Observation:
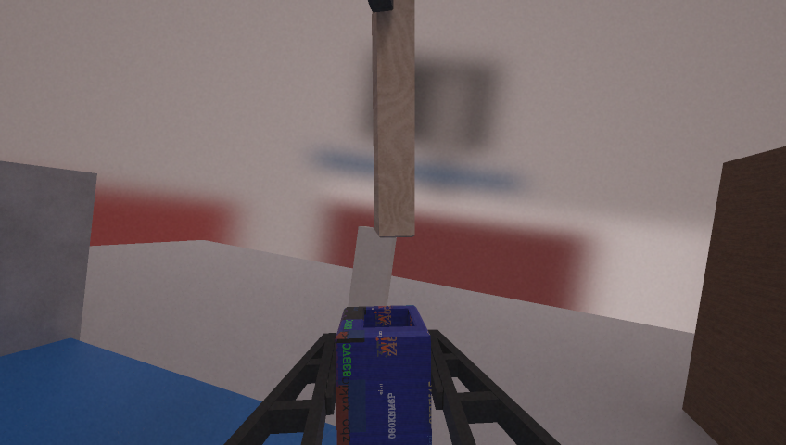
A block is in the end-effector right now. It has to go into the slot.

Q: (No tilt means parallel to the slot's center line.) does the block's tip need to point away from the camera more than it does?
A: no
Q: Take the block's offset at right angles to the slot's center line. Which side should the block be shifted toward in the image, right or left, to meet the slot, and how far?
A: Left, 2.5 mm
